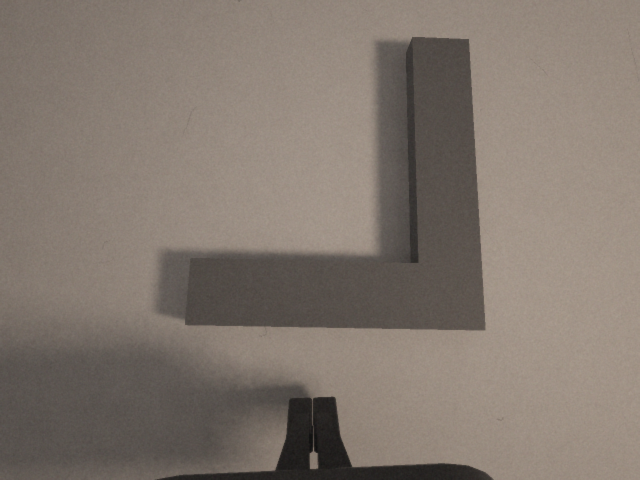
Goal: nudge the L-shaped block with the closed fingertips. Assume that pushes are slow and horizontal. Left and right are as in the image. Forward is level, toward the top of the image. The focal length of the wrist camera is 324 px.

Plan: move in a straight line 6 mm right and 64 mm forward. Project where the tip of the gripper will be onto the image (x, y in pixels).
(327, 250)

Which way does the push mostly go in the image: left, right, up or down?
up

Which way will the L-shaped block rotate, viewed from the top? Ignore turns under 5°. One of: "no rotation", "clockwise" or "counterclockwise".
clockwise
